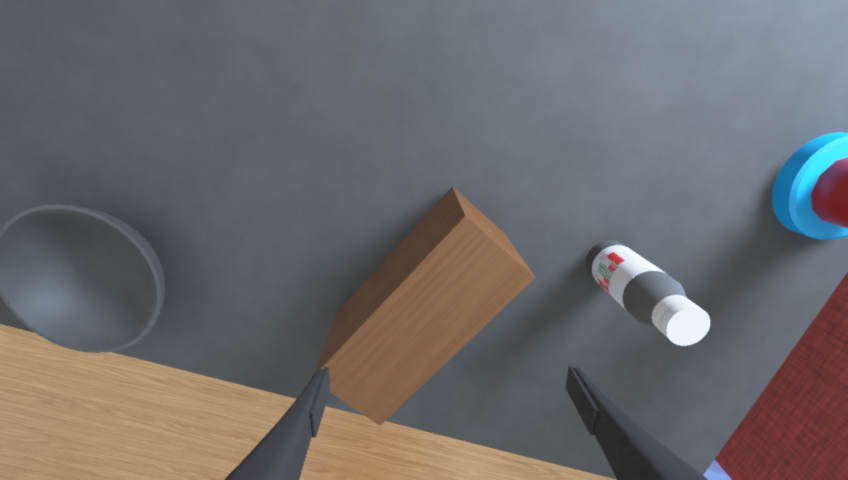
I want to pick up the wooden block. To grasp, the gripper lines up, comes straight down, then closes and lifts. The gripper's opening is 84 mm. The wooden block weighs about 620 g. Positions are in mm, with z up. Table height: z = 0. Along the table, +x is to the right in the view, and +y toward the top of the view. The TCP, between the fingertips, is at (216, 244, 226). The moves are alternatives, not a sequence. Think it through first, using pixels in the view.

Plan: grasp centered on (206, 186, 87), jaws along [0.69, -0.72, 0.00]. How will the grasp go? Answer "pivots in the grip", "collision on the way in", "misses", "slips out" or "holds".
Open fingertips: (375, 284) and (456, 357)
Their height above the table: 87 mm
Way in: clear.
The fingers overlap it by 11 mm from their tips.
Width at the pads: 65 mm
Once gripped, the pads press on it about 5° from head-on.
Weight: about 620 g
Center of mass: (418, 298), 4 mm horizontally from the middle of where it's gripped
The pads can hold that.
Answer: holds

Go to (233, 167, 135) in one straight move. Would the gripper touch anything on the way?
Path of the gripper's tip: (448, 377) to (461, 386)
Height above the table: 226 mm to 135 mm
Nothing is in the way.
Answer: No

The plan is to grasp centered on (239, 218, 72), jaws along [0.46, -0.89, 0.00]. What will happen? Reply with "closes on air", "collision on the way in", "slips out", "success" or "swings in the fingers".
Open fingertips: (436, 224) and (486, 317)
Their height above the table: 72 mm
Way in: clear.
The fingers overlap it by 26 mm from their tips.
Width at the pads: 72 mm
Once gripped, the pads press on it about 20° from head-on.
Weight: about 620 g
Center of mass: (418, 298), 47 mm horizontally from the middle of where it's gripped
That's more twist than the pads can resist.
Answer: swings in the fingers

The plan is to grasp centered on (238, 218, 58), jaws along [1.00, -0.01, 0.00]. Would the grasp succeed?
Open fingertips: (404, 265) and (513, 265)
Their height above the table: 58 mm
Way in: a finger hits the wooden block at (528, 281).
Answer: No
